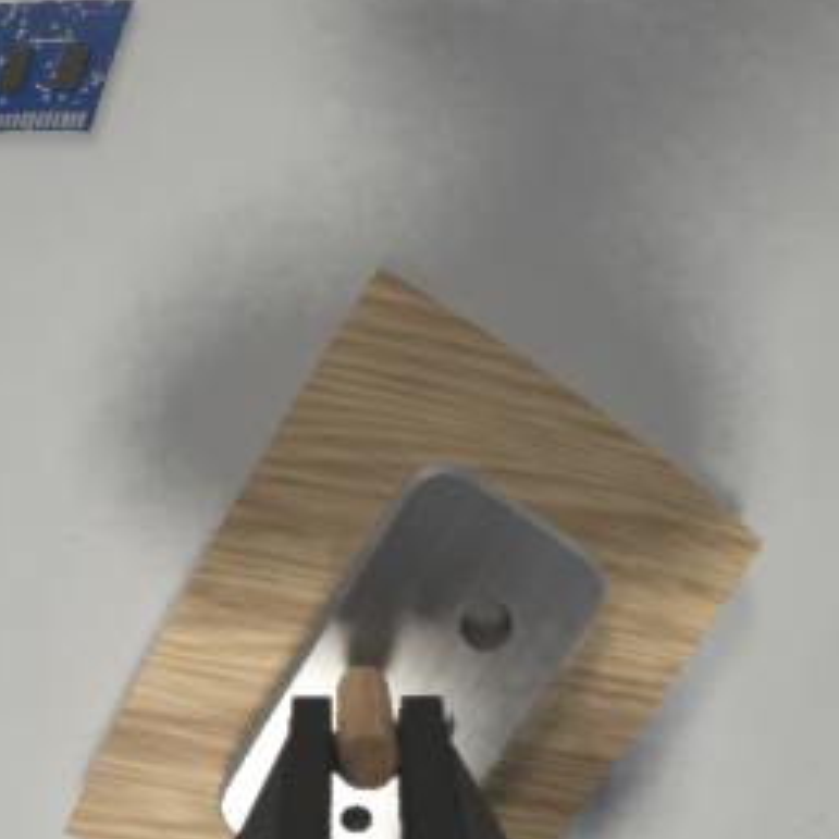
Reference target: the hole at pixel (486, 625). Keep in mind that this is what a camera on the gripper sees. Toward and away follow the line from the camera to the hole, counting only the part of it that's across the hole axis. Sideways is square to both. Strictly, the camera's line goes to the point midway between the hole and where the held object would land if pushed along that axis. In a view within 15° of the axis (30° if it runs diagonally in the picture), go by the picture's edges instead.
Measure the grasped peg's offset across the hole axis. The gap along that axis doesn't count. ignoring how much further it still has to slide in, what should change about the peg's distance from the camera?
make it closer
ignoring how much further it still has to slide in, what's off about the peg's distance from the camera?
it's too far
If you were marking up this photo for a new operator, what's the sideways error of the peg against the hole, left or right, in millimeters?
Left, 25 mm
